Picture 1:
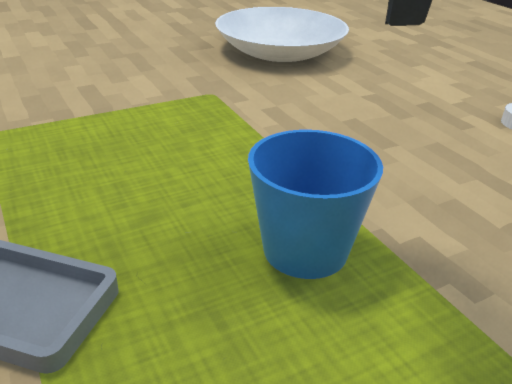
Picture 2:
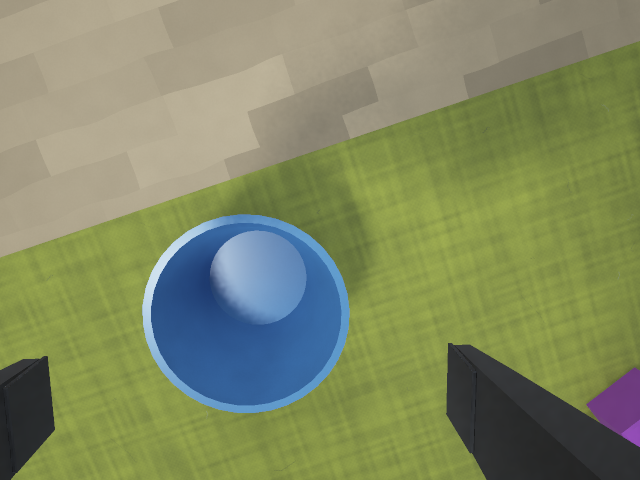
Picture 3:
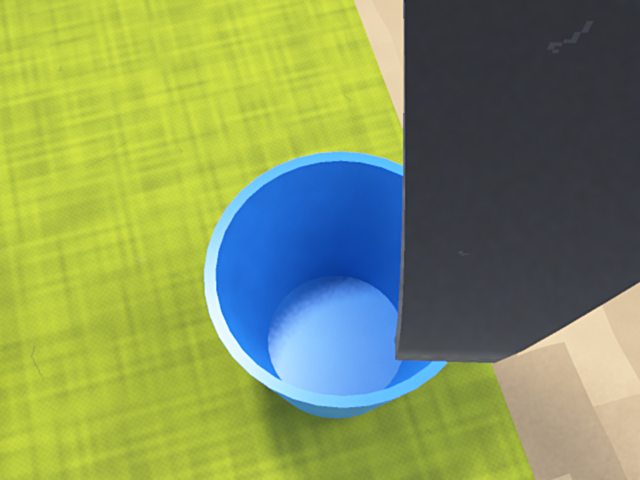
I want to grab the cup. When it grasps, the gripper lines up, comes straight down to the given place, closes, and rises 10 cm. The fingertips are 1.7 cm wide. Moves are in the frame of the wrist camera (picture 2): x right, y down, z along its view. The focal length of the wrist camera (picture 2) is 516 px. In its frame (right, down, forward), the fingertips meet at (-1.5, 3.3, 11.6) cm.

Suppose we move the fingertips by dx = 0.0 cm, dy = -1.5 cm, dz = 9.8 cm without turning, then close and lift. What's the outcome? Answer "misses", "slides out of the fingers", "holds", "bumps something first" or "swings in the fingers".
misses
